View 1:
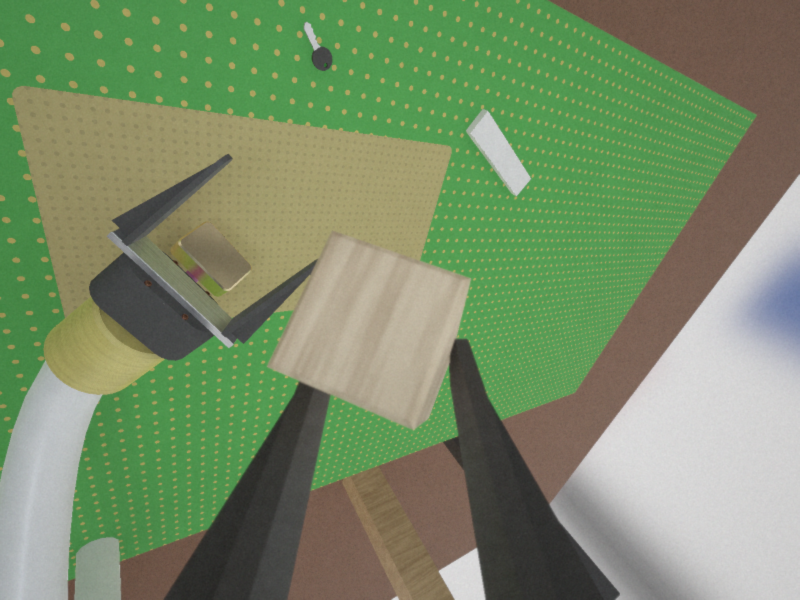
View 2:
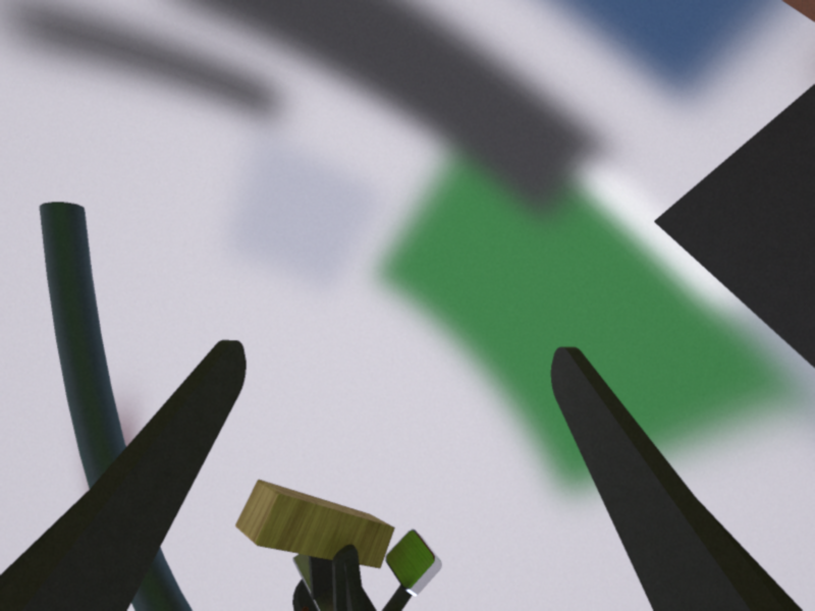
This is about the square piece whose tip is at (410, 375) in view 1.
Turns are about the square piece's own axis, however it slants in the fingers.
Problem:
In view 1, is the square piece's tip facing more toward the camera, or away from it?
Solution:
Away
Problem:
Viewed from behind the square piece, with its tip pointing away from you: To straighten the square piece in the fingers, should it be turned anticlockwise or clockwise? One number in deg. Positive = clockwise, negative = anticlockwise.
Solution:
-21
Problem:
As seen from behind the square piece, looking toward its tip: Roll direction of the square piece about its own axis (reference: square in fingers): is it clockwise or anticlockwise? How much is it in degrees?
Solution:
Clockwise, 21°
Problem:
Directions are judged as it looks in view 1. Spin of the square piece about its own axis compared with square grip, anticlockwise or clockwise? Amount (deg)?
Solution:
Clockwise, 21°
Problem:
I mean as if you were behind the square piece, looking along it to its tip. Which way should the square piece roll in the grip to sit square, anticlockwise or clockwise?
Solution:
Anticlockwise
